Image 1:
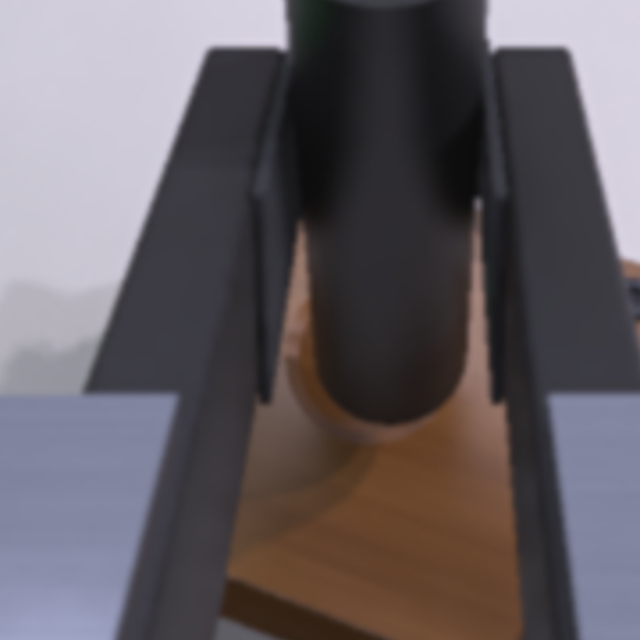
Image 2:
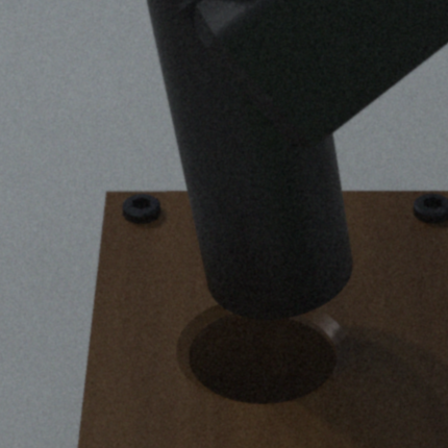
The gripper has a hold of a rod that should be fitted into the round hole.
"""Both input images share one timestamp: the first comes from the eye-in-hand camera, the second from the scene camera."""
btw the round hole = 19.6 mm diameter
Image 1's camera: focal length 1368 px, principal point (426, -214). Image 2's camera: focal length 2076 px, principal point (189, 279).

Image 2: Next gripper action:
Tilt the rod's top 8 degrees right and 2 degrees away from the camera, pivoting on its lower end. Move the rod 2.3 mm left and 3.6 mm towards the camera. Then guide it straight in.
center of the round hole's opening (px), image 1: (372, 351)
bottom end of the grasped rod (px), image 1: (391, 348)
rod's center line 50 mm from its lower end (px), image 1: (387, 96)
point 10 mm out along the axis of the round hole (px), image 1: (369, 322)
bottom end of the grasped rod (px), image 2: (279, 270)
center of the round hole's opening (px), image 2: (262, 349)
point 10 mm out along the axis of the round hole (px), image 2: (262, 289)
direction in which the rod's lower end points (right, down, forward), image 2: [0.17, 0.76, 0.63]
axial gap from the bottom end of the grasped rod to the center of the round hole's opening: 10.2 mm
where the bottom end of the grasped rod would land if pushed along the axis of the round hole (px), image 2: (279, 332)
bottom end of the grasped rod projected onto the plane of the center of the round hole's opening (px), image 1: (392, 377)
